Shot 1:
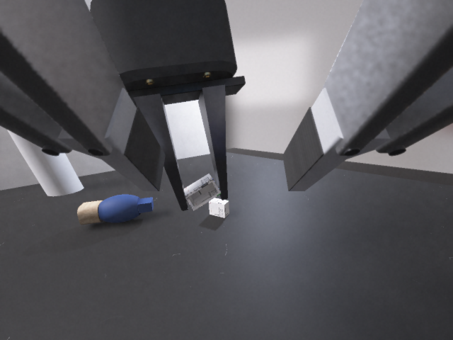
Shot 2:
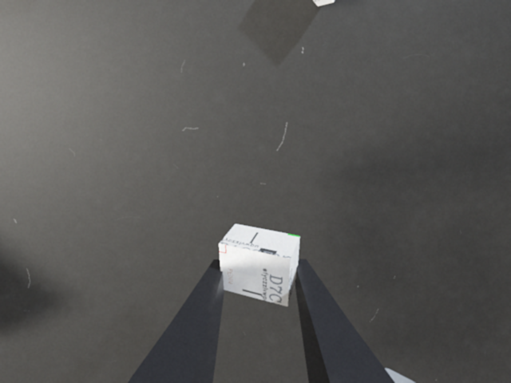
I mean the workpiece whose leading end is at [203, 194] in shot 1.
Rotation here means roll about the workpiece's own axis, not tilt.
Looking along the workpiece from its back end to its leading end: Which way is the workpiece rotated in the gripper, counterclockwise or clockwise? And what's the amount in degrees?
Clockwise, 19 degrees
